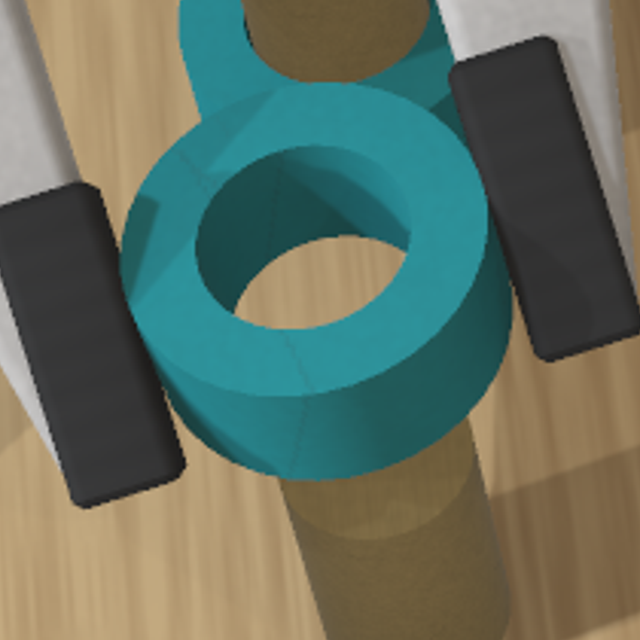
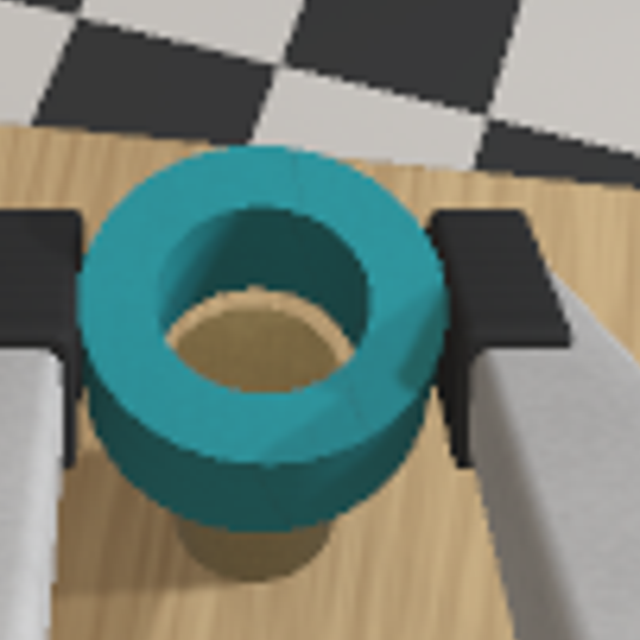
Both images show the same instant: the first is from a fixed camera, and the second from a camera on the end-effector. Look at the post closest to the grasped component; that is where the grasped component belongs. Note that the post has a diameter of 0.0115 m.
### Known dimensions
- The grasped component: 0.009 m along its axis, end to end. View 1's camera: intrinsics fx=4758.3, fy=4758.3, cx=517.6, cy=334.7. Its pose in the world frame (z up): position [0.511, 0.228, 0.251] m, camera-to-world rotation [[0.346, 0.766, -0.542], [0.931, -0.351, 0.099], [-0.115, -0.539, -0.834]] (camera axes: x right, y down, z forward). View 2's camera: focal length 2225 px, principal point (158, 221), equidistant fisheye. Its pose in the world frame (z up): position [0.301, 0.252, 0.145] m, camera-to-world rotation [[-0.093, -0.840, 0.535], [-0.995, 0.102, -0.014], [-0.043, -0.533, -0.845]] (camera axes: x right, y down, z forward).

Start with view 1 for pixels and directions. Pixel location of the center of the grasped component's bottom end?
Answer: (334, 325)

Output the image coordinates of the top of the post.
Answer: (374, 452)

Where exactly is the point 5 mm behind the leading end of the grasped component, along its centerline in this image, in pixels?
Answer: (317, 278)

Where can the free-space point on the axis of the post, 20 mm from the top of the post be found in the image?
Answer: (322, 259)

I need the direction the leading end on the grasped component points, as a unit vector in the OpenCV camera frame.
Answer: [0.16, 0.53, 0.84]

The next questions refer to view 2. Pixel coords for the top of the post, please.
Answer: (252, 385)

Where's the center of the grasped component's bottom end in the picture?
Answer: (256, 377)

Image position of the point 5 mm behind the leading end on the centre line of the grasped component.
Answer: (260, 335)

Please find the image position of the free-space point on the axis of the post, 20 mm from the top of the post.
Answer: (250, 215)

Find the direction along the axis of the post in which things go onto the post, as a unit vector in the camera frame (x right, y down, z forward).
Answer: [0.04, 0.53, 0.85]

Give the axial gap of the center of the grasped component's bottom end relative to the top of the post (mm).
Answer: 8.1

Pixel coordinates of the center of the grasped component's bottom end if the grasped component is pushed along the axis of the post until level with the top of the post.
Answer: (257, 438)

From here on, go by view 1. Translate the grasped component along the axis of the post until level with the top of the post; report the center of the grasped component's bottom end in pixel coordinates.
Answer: (355, 401)

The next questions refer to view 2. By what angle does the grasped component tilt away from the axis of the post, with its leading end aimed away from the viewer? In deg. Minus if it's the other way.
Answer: 0.0

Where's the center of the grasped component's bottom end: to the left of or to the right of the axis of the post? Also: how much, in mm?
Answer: 0.3 mm right

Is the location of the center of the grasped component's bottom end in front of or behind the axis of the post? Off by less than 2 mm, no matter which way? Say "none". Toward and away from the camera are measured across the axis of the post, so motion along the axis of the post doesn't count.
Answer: In front

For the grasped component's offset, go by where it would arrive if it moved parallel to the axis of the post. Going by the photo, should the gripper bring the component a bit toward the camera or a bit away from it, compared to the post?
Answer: A bit away from the camera, 3.7 mm.

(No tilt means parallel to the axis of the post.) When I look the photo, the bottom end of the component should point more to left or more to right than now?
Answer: right

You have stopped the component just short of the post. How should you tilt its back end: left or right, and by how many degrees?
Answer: Left, 2.4°
